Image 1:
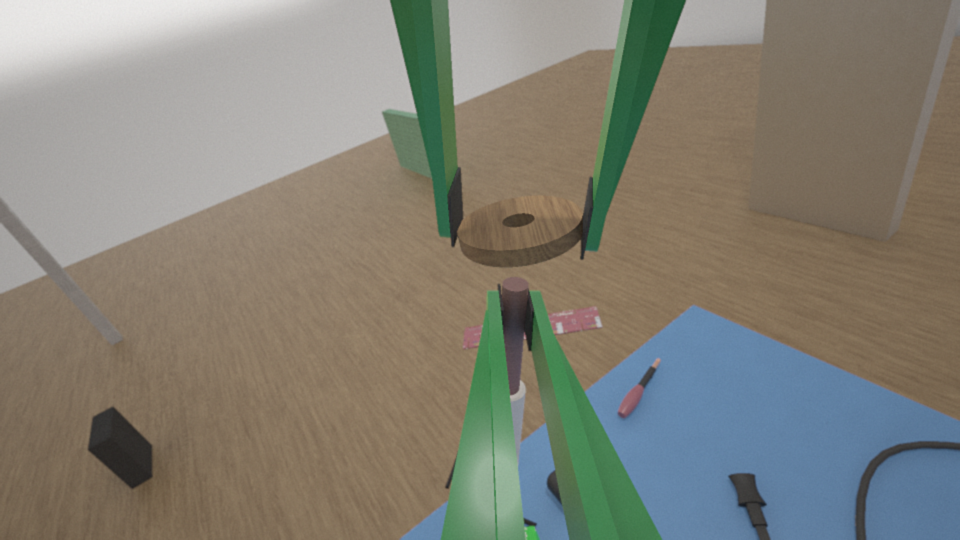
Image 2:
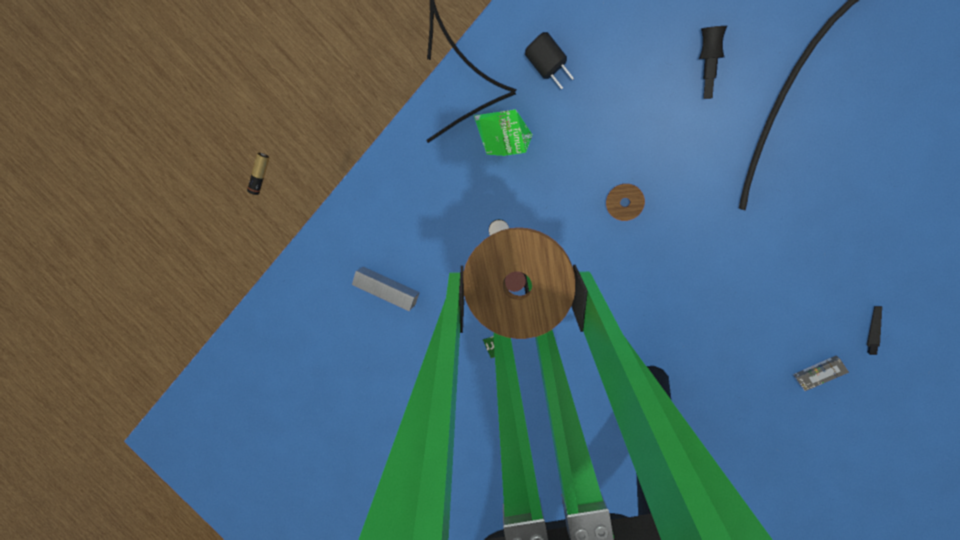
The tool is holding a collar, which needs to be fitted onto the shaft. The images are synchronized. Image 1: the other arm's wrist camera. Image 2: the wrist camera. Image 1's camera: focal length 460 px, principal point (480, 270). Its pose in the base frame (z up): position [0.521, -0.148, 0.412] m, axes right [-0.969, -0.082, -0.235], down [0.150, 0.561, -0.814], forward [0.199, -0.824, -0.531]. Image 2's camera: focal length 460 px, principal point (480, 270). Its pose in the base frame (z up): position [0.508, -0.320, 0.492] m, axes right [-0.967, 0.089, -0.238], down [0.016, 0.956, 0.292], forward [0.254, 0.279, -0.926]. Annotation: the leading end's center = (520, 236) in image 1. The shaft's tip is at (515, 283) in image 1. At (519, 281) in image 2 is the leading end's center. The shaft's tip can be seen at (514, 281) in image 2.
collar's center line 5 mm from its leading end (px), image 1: (518, 221)
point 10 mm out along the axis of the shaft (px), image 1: (517, 256)
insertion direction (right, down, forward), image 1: [-0.02, 0.85, 0.53]
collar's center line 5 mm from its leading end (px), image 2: (517, 285)
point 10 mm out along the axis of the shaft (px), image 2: (516, 288)
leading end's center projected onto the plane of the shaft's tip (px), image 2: (515, 271)
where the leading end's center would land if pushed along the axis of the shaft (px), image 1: (517, 277)
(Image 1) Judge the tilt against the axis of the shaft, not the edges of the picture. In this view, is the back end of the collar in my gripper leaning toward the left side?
Yes
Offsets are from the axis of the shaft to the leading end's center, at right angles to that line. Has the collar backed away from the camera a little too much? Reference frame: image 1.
Yes
